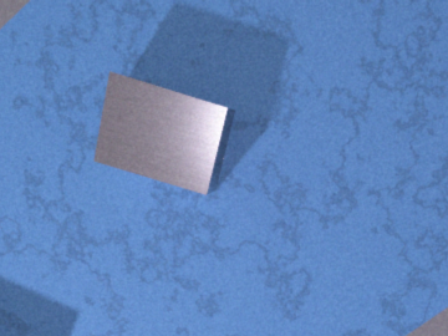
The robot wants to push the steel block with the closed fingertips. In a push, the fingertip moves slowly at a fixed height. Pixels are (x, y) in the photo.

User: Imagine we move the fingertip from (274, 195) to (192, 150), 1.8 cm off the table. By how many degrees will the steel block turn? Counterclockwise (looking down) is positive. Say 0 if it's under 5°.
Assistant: 0

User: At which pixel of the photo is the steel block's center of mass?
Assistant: (166, 135)

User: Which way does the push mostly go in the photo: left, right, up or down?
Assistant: left
